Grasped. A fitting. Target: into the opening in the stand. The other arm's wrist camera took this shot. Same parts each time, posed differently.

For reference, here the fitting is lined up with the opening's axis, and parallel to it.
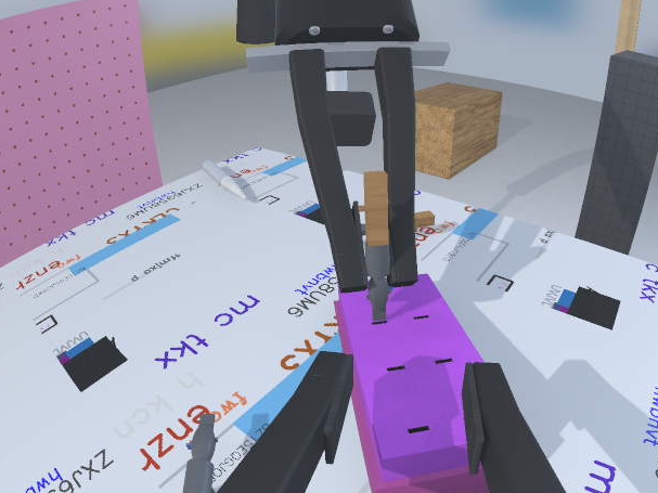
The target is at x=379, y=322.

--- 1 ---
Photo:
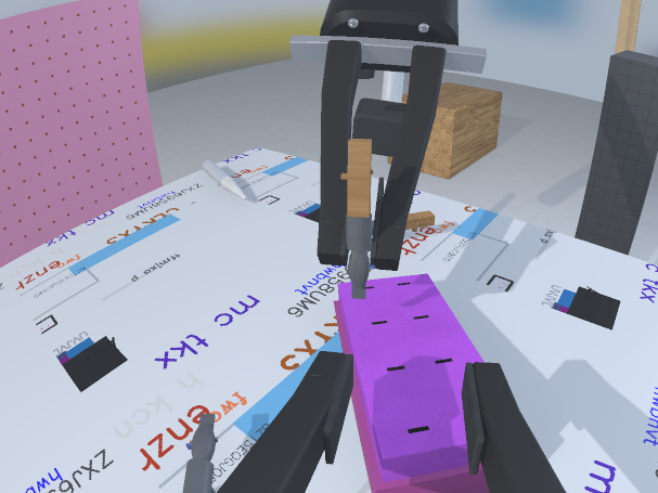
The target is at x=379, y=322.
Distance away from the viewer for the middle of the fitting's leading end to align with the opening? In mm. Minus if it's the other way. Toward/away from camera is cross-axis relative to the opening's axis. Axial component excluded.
3.6
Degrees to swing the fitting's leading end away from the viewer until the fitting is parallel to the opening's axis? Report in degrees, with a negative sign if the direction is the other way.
0
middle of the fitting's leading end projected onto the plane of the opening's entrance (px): x=360, y=328
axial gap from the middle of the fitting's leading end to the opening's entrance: 13.9 mm

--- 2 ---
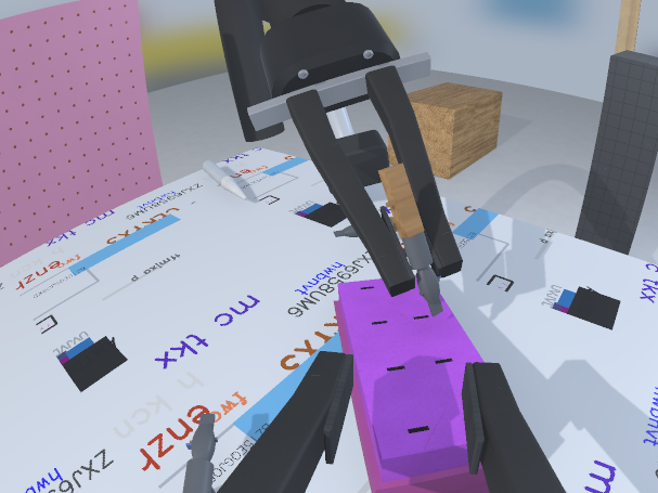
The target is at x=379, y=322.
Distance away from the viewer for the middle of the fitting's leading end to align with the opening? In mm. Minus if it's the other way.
1.9
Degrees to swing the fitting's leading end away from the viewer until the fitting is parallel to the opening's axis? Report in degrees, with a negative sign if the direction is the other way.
9
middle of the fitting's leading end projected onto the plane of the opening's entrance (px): x=437, y=325
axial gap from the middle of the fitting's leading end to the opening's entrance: 5.6 mm

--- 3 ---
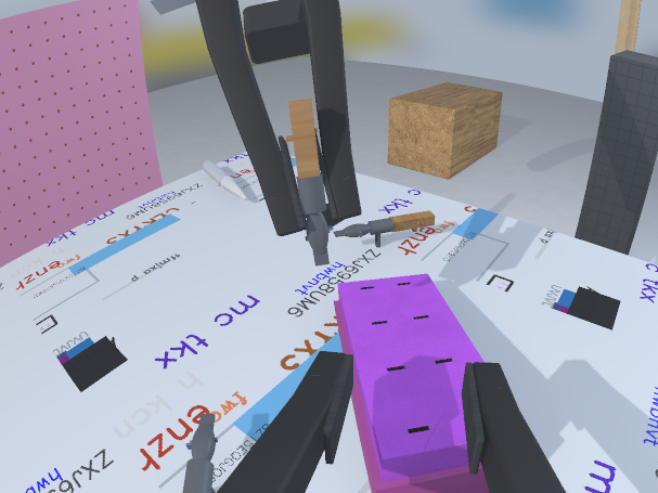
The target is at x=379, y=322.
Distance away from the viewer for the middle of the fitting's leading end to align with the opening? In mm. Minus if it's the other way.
2.2
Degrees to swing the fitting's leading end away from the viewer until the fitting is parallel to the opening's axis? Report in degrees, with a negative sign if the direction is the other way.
3
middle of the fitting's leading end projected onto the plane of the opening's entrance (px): x=328, y=328
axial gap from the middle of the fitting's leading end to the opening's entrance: 28.6 mm

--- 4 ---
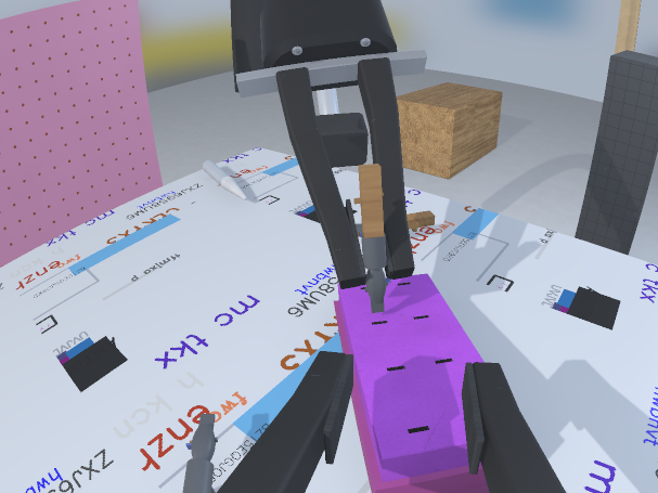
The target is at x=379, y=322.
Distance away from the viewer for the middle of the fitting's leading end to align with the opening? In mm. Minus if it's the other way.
-3.5
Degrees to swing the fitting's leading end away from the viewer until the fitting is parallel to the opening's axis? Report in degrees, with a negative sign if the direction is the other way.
1
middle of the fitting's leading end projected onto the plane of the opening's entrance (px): x=378, y=318
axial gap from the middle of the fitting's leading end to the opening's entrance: 2.9 mm

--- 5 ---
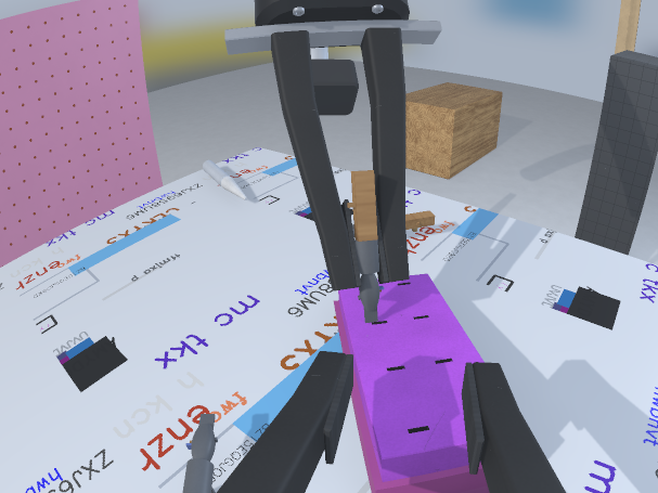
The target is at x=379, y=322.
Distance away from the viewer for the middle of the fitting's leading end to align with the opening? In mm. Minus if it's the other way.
0.7
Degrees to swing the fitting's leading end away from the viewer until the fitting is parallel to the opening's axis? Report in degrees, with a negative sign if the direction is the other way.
13
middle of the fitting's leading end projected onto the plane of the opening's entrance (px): x=371, y=323
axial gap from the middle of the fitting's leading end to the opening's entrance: 0.9 mm

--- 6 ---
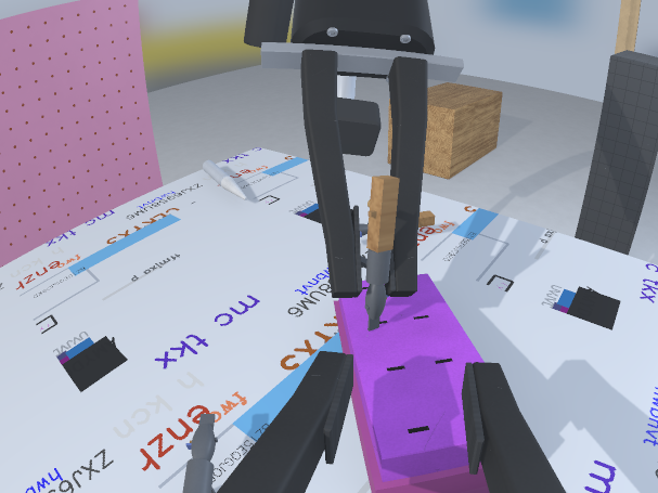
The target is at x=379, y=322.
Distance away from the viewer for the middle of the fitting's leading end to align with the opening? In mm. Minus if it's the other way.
5.3
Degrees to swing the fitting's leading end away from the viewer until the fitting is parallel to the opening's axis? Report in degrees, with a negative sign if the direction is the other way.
4
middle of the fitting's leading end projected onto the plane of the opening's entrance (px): x=373, y=330
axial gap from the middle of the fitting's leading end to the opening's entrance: 0.5 mm

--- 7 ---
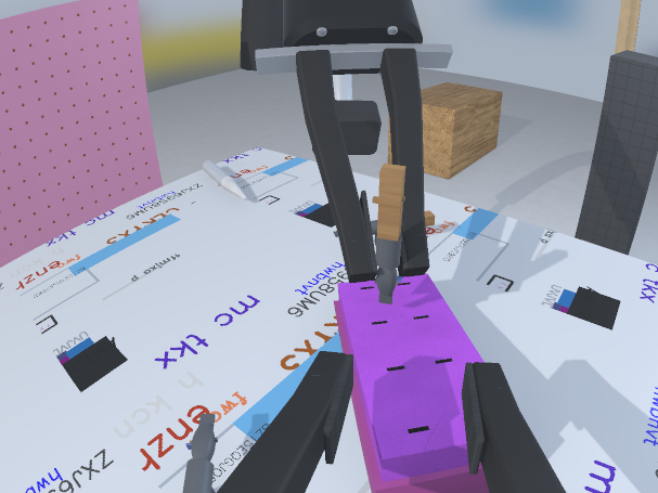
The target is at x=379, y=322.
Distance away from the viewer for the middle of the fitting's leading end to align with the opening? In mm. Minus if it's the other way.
-3.5
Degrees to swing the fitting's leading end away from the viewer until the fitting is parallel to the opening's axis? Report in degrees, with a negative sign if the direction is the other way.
-14
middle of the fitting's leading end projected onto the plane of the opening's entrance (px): x=385, y=317
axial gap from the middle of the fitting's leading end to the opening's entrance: 7.3 mm
